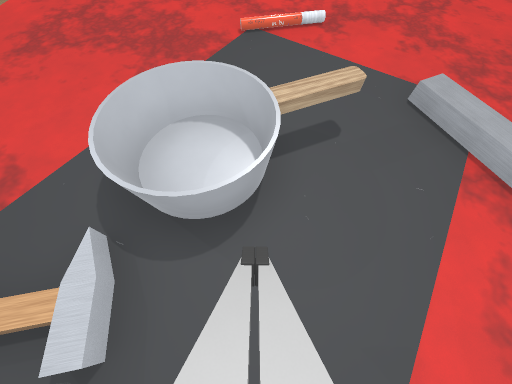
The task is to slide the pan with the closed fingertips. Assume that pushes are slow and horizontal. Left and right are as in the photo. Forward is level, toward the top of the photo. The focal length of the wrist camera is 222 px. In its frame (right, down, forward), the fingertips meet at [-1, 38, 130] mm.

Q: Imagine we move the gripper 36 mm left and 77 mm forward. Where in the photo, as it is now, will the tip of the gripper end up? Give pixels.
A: [208, 154]

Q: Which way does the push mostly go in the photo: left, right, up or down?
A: up

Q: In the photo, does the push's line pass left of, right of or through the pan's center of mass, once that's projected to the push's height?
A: Through it

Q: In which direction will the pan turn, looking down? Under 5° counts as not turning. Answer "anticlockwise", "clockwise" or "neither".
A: neither
